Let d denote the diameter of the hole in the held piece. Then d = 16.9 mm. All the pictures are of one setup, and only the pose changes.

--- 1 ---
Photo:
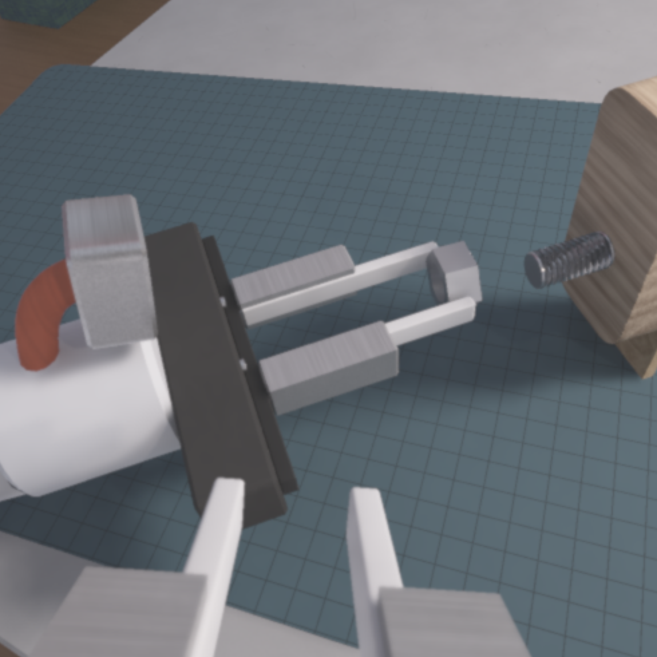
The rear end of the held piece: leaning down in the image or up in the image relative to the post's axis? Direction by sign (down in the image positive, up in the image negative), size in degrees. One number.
-2
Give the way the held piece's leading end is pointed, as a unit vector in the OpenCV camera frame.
[0.97, -0.26, 0.05]

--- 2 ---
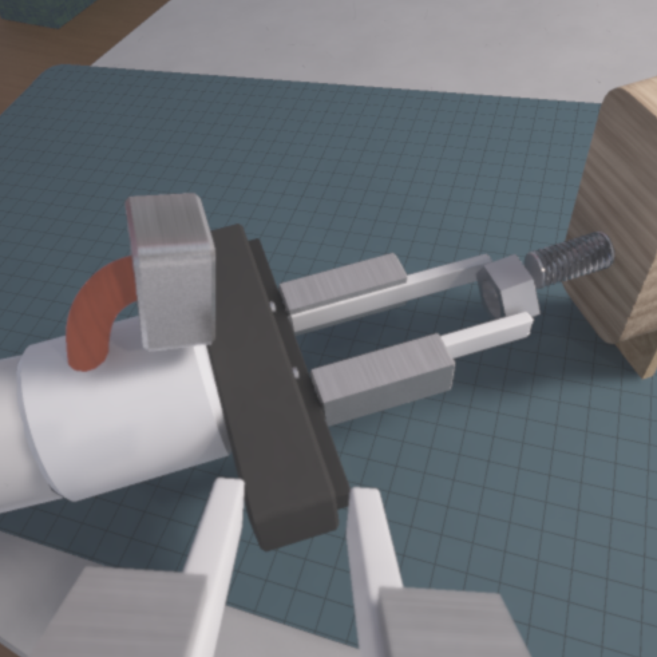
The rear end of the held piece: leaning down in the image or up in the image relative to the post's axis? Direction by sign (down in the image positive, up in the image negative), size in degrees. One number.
+3
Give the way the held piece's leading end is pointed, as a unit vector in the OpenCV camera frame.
[0.94, -0.34, 0.01]

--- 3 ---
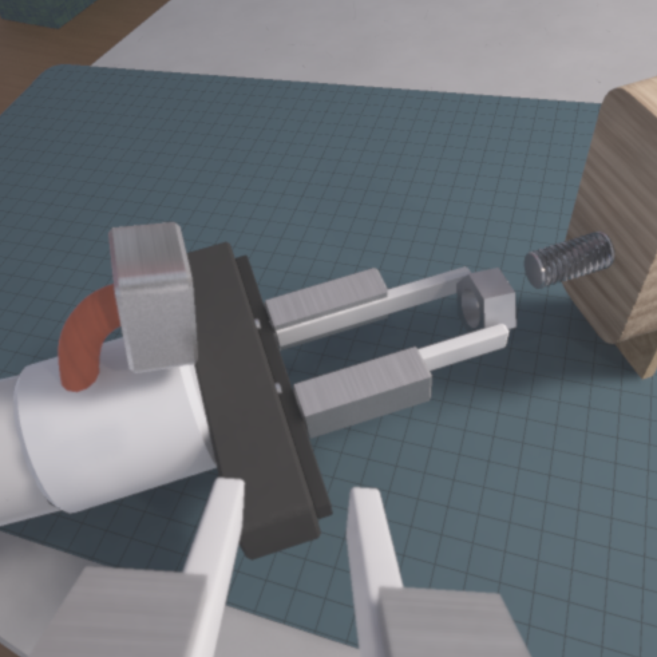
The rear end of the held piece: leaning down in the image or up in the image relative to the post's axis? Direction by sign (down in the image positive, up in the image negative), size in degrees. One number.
-4
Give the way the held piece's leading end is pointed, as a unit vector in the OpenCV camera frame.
[0.96, -0.22, 0.16]

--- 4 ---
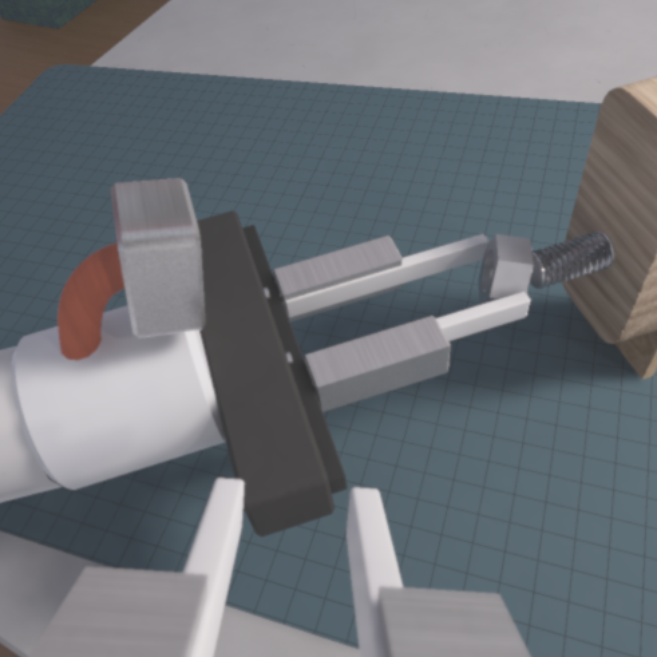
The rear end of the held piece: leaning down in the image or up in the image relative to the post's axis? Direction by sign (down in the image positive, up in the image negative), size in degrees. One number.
-25
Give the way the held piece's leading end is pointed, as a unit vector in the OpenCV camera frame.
[0.99, 0.14, -0.02]

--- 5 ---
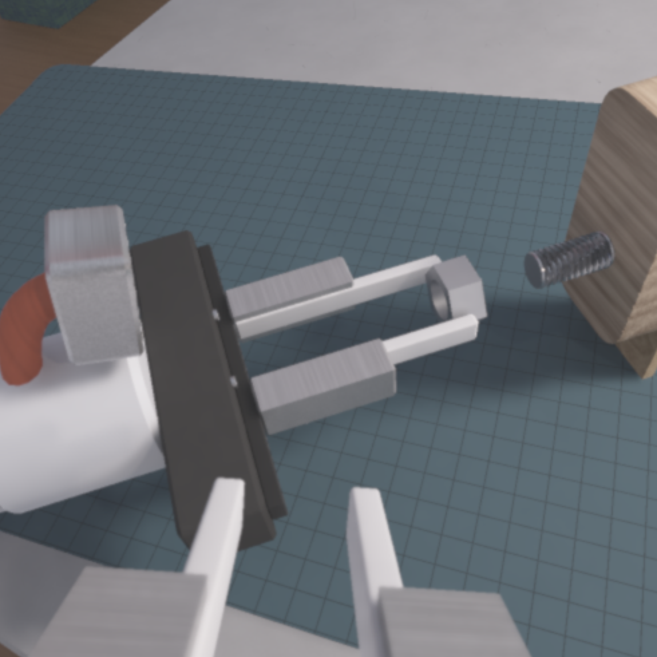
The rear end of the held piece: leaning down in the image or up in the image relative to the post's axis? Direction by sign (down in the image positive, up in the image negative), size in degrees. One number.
0
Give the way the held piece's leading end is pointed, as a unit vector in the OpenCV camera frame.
[0.95, -0.29, 0.08]

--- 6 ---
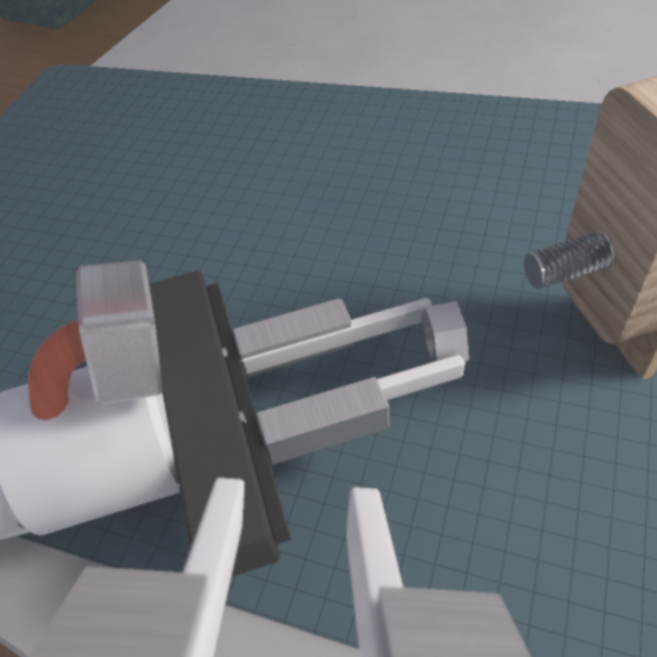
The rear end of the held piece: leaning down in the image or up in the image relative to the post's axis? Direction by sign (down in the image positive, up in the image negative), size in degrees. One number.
-7
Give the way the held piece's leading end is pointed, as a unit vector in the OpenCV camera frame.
[0.98, -0.18, -0.01]

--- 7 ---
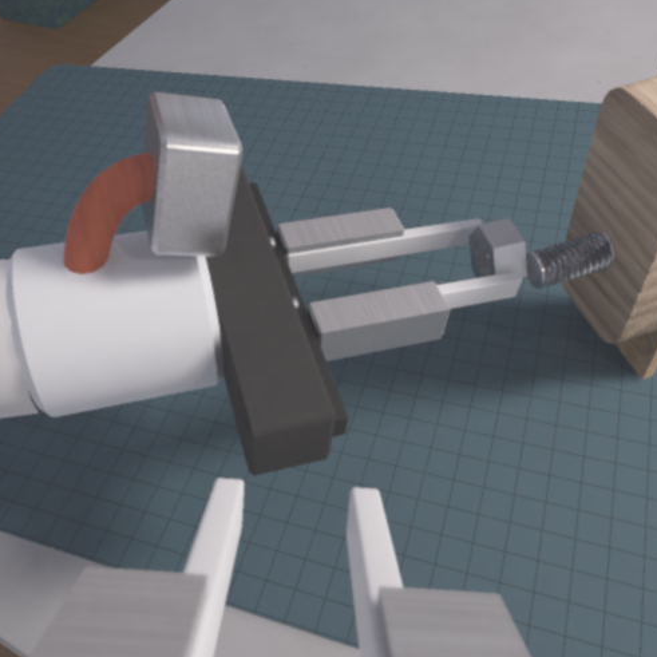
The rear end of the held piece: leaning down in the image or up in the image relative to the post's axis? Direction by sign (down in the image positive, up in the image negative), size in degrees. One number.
-3
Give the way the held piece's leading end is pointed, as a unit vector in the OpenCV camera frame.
[0.97, -0.24, 0.07]

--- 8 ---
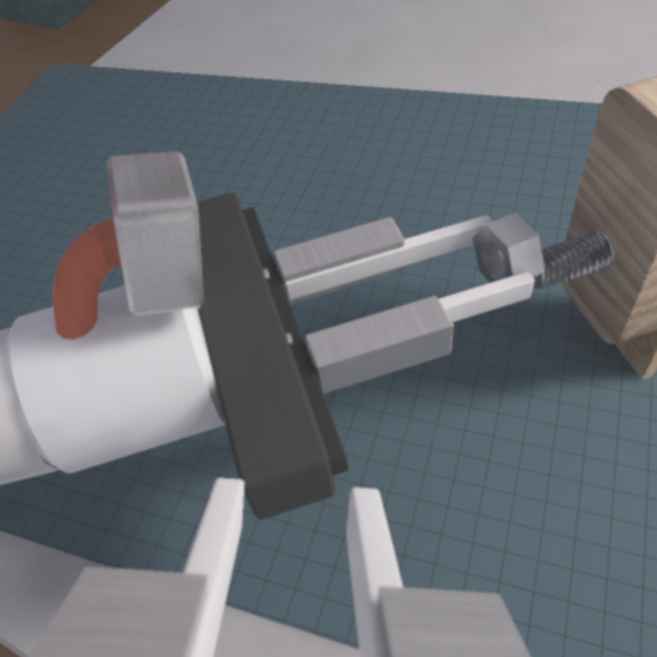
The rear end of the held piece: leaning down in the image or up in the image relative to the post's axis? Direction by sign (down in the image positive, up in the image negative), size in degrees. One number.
+5
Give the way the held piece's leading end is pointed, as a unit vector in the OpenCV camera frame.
[0.91, -0.38, 0.16]
